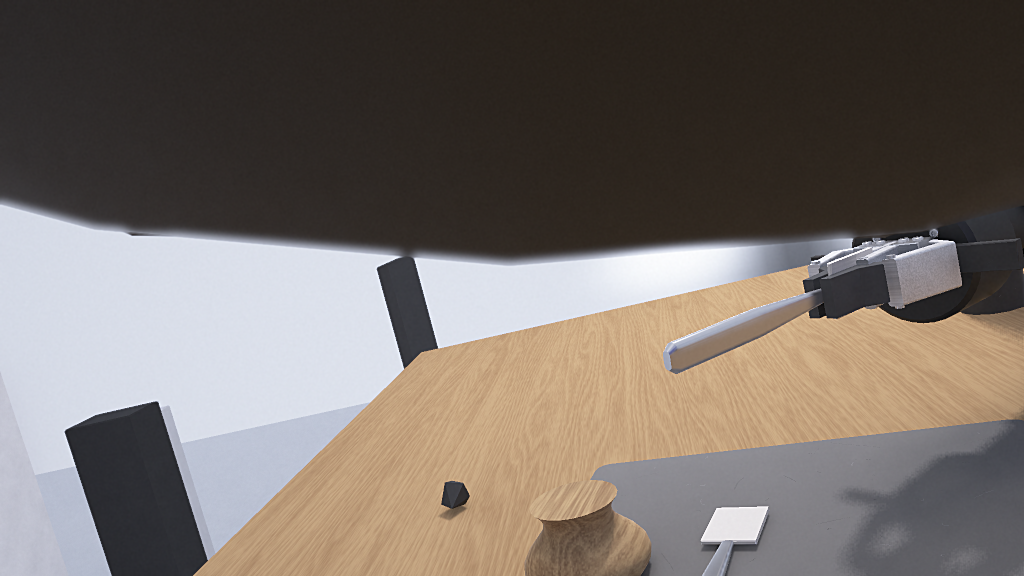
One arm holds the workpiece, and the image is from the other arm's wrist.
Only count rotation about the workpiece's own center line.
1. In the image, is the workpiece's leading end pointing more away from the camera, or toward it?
Toward
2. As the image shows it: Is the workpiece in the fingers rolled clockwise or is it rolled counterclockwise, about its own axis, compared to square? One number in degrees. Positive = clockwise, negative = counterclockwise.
+5
